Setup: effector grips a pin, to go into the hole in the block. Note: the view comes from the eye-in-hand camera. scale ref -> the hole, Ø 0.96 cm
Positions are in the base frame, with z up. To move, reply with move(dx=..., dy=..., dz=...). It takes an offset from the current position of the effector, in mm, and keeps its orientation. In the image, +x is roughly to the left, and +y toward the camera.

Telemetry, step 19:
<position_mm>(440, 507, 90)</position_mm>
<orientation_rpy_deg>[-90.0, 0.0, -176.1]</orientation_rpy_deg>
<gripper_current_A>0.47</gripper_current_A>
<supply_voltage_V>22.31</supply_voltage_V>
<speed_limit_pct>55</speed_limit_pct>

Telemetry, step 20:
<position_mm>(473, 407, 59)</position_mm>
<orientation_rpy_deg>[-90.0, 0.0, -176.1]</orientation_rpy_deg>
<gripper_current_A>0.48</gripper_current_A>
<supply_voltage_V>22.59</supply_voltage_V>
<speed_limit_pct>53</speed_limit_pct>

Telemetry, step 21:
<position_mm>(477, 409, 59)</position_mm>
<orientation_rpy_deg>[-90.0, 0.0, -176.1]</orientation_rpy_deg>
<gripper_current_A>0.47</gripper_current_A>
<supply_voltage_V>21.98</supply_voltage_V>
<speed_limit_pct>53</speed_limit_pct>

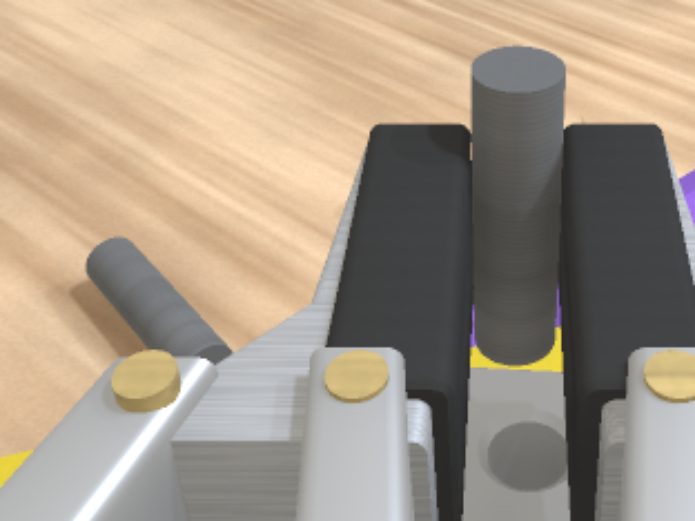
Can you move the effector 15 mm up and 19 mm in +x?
move(dx=19, dy=0, dz=15)

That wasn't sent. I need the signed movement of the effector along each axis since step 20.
(4, 2, 0)
